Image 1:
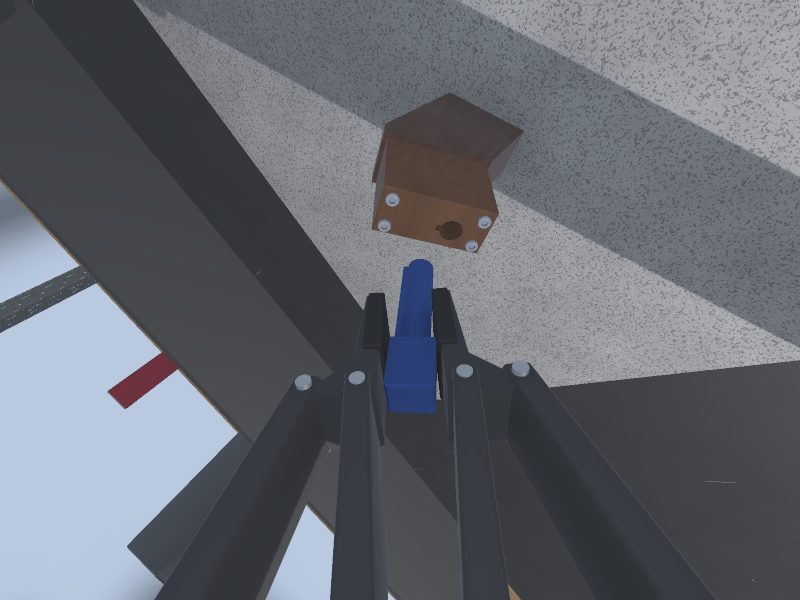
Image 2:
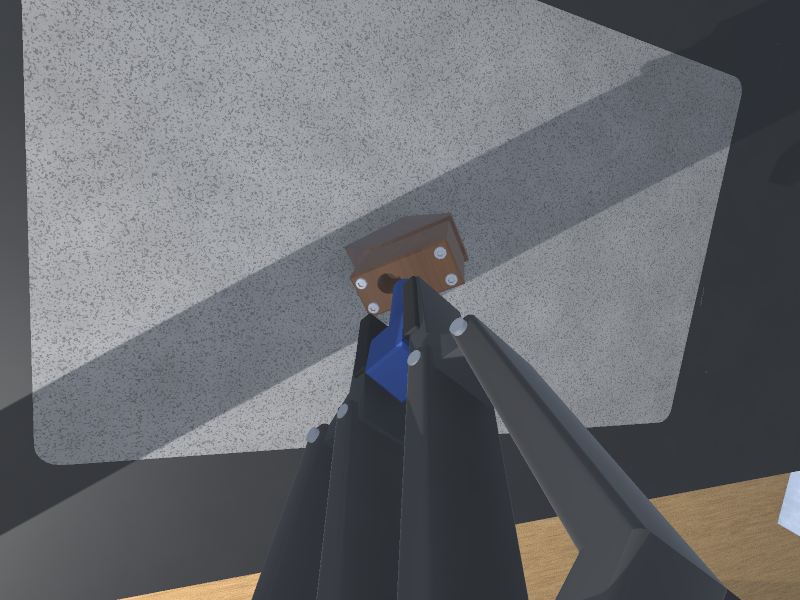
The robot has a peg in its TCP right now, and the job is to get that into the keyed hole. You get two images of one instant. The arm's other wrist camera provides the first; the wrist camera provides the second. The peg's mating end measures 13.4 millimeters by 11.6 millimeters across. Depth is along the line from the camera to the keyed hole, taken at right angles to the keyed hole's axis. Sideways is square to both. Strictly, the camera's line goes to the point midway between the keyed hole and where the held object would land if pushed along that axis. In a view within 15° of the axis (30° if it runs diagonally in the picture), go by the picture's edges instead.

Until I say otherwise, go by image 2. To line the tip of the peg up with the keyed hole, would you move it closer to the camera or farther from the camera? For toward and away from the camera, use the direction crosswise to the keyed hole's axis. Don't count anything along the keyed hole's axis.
farther
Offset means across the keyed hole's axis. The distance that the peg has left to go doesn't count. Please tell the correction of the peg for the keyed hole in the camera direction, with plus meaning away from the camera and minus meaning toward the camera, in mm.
+13 mm
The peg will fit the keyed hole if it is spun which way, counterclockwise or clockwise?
clockwise
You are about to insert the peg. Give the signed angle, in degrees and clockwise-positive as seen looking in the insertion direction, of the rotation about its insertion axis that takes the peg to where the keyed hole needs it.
+20°
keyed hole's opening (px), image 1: (450, 230)
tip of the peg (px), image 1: (420, 268)
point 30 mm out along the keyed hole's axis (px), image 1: (455, 272)
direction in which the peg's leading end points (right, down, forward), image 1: [0.09, -0.68, 0.73]
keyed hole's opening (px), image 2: (388, 283)
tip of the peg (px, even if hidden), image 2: (405, 289)
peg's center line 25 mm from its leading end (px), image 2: (404, 312)
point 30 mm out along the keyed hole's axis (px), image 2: (377, 305)
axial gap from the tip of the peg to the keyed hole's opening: 30 mm
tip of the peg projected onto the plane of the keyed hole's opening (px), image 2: (412, 269)
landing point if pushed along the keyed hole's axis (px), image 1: (419, 227)
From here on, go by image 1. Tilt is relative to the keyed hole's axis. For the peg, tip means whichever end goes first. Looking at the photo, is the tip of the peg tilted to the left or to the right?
To the right.
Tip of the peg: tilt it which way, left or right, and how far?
4° to the left
